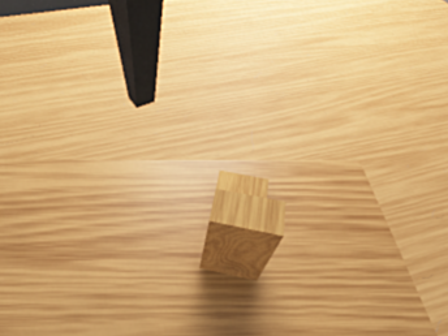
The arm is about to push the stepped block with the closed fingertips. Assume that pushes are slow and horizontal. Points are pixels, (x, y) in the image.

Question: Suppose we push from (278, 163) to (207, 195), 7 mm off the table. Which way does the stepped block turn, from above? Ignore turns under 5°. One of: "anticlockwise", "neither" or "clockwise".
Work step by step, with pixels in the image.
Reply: In the image, it goes mostly left.
The center of mass is at (238, 229). Projected to the push's height, it's at (233, 242).
The push's line passes above the center of mass.
Pushing left, above the center of mass, turns it counterclockwise.
Answer: anticlockwise
